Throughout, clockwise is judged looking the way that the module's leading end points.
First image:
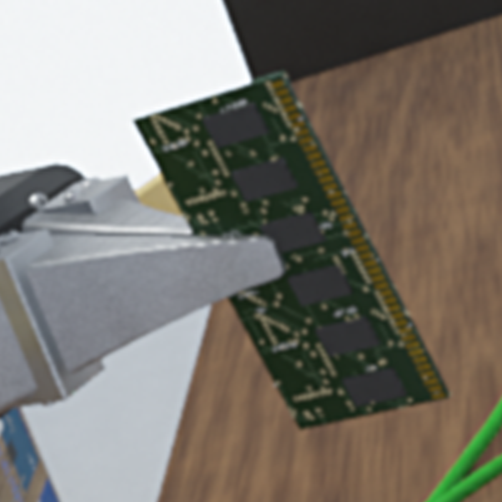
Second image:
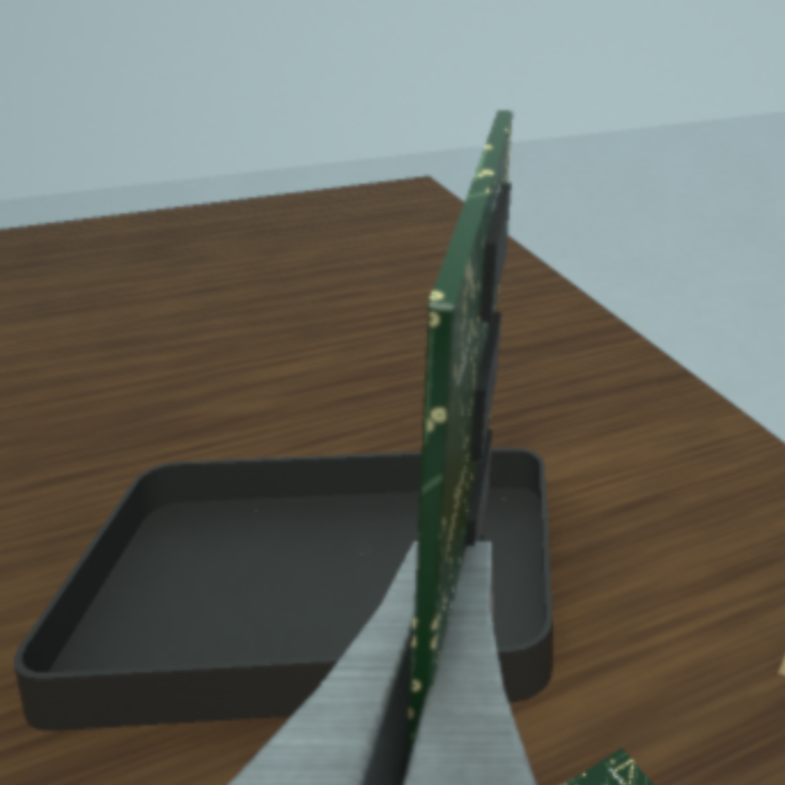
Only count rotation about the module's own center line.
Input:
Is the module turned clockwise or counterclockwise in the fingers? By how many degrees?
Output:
6° clockwise

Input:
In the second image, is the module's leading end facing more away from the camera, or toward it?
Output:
away

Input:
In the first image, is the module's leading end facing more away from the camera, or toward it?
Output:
toward
